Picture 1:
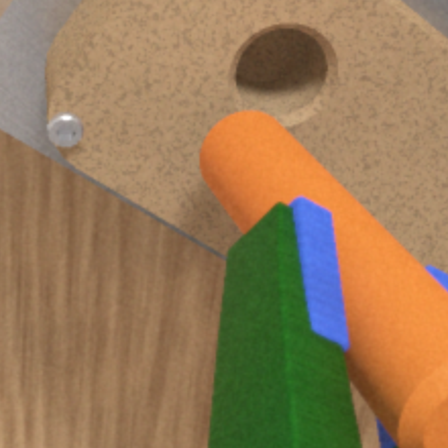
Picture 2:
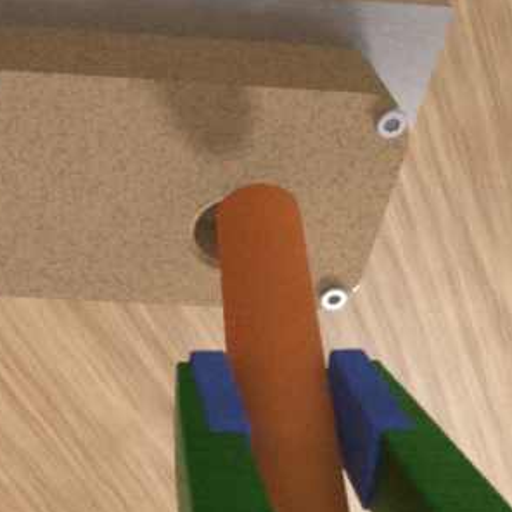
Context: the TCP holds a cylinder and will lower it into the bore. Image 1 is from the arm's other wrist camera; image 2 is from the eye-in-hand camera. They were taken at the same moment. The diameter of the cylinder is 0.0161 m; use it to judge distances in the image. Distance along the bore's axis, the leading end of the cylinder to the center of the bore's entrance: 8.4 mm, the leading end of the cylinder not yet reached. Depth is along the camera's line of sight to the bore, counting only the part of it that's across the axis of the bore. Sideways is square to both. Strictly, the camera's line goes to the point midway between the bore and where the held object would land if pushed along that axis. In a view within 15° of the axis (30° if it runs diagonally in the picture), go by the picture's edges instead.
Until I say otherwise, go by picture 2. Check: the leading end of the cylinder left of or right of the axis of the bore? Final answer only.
Right
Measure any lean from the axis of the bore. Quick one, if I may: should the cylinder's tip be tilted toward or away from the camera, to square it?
Away
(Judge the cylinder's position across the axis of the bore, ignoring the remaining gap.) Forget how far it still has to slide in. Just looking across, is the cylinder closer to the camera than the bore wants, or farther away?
closer
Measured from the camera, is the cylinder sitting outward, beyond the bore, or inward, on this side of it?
Inward
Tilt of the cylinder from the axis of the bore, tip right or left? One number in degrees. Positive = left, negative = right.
-7
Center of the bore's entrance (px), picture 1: x=283, y=76
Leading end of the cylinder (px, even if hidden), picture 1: x=240, y=150
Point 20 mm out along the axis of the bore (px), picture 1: x=310, y=128
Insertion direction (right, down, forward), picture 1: [-0.16, -0.54, 0.82]
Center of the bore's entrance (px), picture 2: x=233, y=234
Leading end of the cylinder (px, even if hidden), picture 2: x=257, y=207
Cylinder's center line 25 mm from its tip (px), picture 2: x=268, y=302
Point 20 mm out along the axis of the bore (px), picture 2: x=248, y=294
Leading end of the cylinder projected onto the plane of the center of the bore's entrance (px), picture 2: x=249, y=183
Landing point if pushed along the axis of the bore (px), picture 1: x=232, y=128
